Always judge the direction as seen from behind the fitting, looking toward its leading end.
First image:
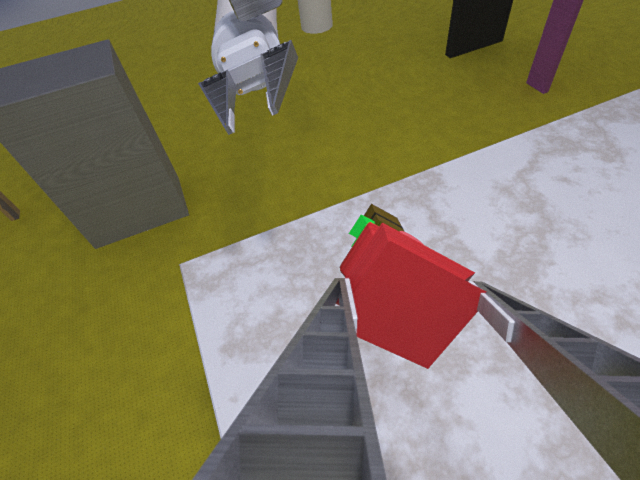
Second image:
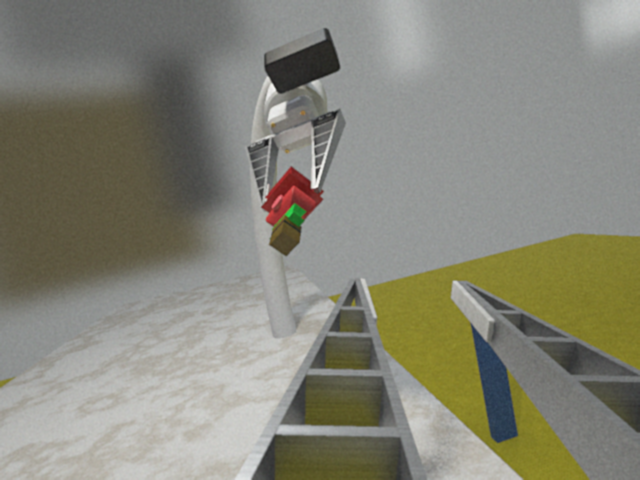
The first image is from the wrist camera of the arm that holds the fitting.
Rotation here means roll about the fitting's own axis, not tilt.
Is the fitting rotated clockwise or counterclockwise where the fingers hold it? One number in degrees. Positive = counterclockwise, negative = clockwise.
-28.0
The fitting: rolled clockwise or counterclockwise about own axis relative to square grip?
Clockwise
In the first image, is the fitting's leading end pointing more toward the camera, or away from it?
Away
